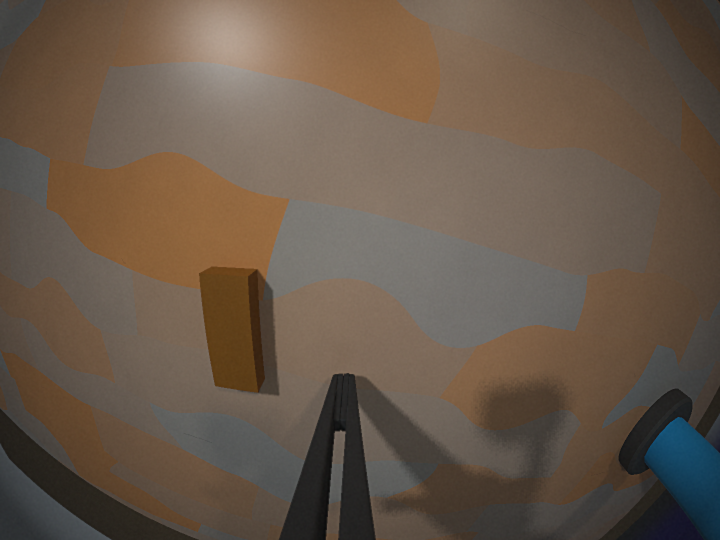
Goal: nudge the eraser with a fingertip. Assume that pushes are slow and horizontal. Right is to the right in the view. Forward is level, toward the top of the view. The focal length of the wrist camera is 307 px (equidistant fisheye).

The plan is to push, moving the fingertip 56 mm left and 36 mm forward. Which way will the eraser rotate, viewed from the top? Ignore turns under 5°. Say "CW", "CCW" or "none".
CCW
